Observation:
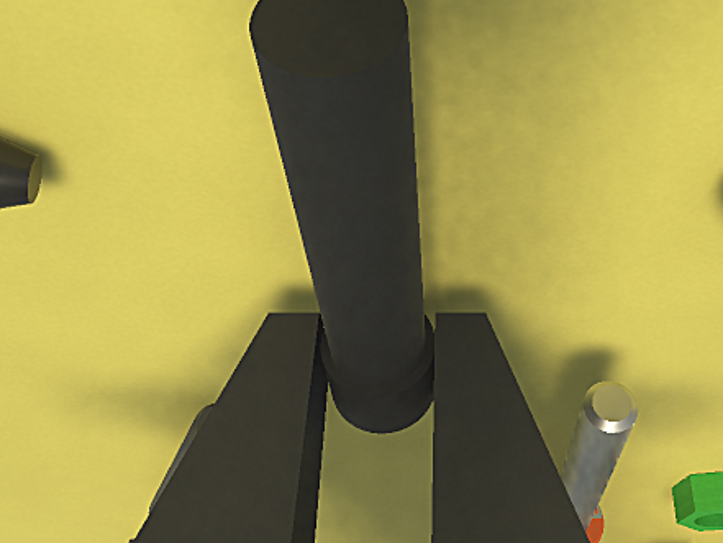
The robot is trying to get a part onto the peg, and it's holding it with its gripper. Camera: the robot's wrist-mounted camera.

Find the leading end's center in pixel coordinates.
(384, 384)

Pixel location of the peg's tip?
(611, 403)

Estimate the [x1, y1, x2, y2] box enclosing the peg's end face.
[592, 385, 631, 421]

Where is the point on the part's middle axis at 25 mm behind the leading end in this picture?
(371, 302)

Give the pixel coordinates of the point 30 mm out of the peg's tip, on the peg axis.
(648, 305)

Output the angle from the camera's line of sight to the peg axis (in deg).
25

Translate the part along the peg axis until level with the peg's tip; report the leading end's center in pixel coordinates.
(384, 384)

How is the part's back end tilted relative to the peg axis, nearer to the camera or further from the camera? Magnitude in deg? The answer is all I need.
0°

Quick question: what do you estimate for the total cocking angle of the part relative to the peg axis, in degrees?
0
